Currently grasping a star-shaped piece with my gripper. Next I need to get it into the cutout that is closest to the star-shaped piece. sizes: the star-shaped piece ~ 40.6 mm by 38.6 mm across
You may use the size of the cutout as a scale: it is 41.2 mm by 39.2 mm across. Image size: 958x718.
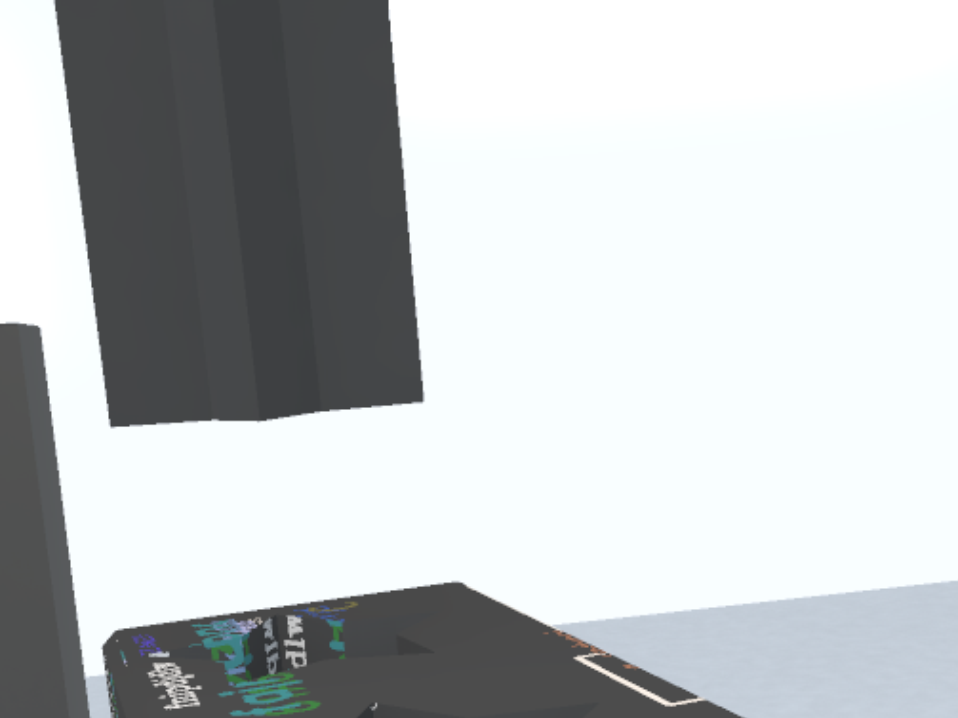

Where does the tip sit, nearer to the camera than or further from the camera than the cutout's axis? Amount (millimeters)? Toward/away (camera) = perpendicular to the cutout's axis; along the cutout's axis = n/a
Further, 10.4 mm

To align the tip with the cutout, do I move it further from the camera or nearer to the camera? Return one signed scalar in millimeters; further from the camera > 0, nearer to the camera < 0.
-10.4

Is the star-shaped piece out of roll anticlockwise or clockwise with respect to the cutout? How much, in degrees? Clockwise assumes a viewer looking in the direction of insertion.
Anticlockwise, 22°

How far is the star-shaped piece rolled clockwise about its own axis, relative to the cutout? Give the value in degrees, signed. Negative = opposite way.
-22

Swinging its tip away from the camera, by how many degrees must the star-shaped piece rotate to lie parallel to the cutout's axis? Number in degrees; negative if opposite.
0

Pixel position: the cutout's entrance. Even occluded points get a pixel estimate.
x=306, y=641

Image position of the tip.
x=272, y=411

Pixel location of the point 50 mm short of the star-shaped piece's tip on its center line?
x=230, y=24

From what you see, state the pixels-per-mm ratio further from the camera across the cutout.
1.6

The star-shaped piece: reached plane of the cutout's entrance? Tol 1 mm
No

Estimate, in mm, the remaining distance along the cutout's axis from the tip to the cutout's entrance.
30.0 mm

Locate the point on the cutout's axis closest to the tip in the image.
x=281, y=415

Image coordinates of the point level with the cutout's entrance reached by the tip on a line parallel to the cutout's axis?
x=296, y=627
